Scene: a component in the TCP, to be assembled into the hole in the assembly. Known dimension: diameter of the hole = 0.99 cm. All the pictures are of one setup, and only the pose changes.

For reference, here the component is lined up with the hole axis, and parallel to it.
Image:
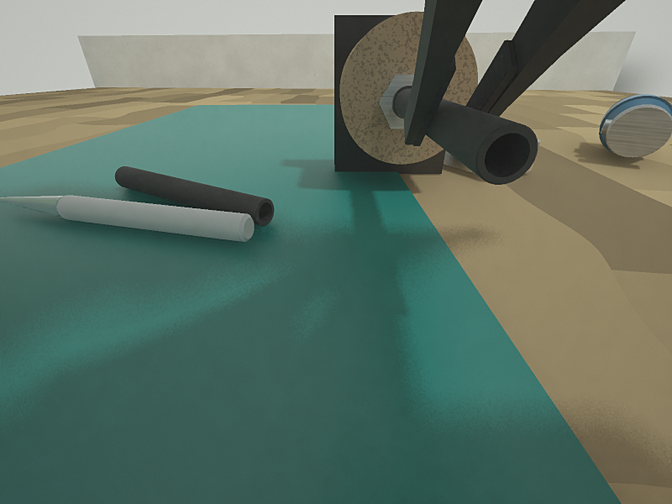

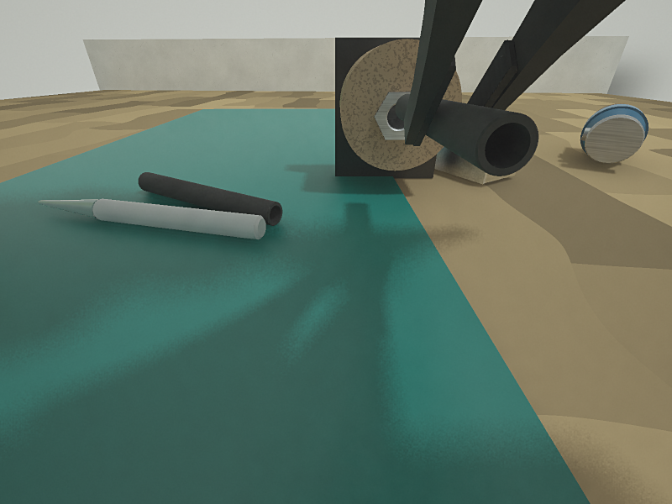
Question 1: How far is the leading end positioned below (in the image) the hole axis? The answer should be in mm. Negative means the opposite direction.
-4.9
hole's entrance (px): [399, 116]
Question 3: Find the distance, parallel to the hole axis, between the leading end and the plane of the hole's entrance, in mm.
Can't tell exactly when looking along the axis: roughly 6 to 21 mm. A look from the side would settle it.

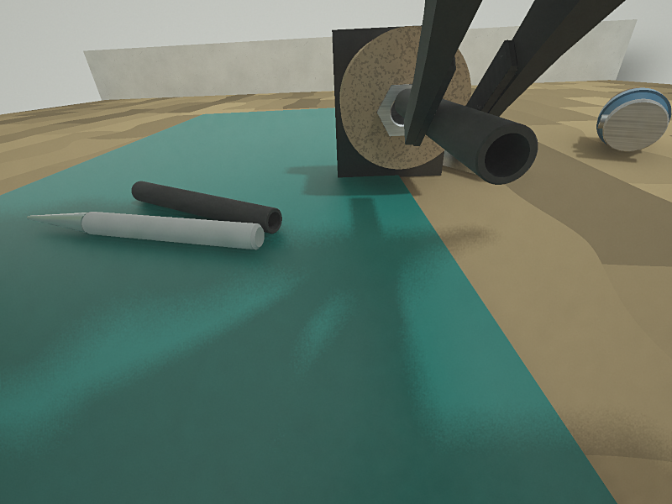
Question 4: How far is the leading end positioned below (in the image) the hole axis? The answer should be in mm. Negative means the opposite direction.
-3.4
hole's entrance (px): [404, 111]
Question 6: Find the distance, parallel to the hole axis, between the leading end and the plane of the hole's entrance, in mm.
Can't tell exactly when looking along the axis: roughly 0 to 12 mm. A look from the side would settle it.

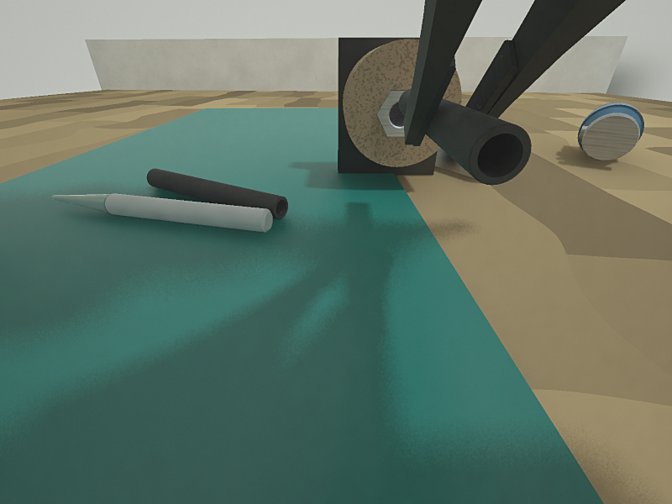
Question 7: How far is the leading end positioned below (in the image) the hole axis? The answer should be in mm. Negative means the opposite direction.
-6.3
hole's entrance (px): [401, 114]
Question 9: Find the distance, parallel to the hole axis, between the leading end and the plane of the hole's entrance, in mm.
Can't tell exactly when looking along the axis: roughly 11 to 27 mm. A look from the side would settle it.

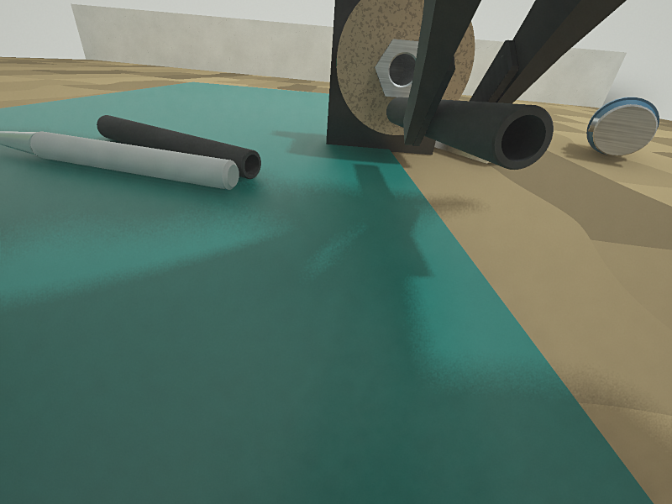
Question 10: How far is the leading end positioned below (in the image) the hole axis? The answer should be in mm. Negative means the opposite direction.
+12.8
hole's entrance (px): [403, 70]
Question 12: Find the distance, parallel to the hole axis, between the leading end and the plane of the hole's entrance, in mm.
Can't tell exactly when looking along the axis: roughly 0 to 12 mm. A look from the side would settle it.

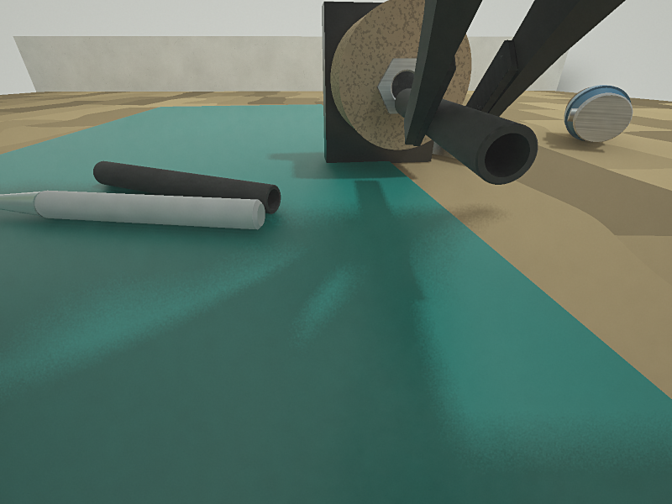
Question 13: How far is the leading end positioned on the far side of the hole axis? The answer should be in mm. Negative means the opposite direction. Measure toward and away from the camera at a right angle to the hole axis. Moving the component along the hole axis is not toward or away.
+0.9
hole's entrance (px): [405, 86]
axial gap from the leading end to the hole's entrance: 3.8 mm

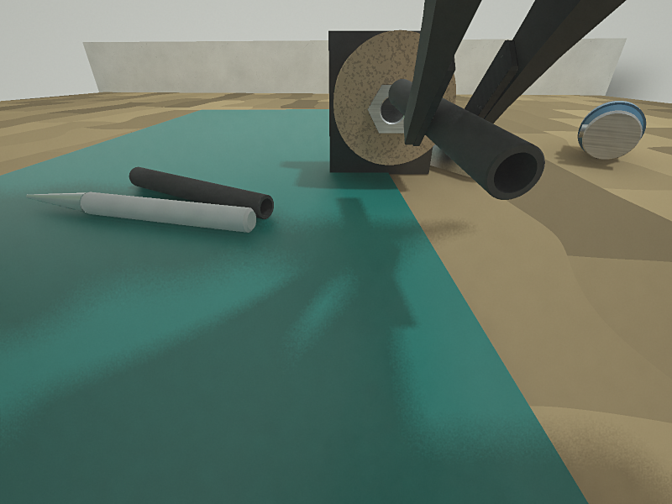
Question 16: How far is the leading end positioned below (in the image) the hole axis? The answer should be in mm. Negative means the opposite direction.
-6.7
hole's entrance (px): [393, 109]
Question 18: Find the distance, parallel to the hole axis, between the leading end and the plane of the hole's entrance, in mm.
Can't tell exactly when looking along the axis: roughly 6 to 21 mm. A look from the side would settle it.

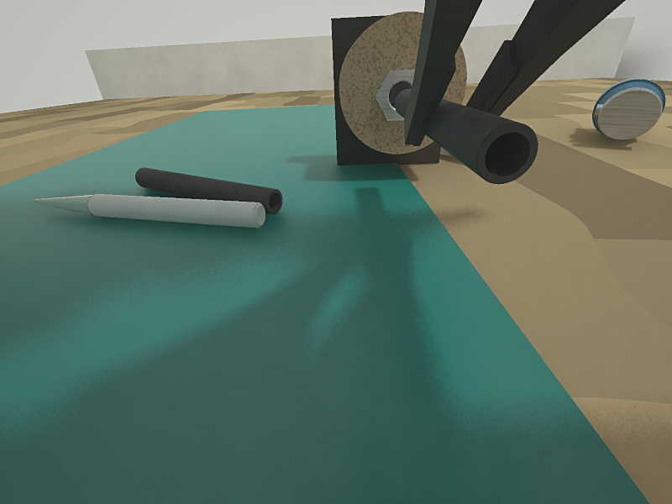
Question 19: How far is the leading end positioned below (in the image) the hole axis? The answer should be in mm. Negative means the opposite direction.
+1.5
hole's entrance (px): [401, 95]
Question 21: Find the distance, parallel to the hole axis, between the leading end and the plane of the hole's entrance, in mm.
Can't tell exactly when looking along the axis: roughly 4 to 19 mm. A look from the side would settle it.
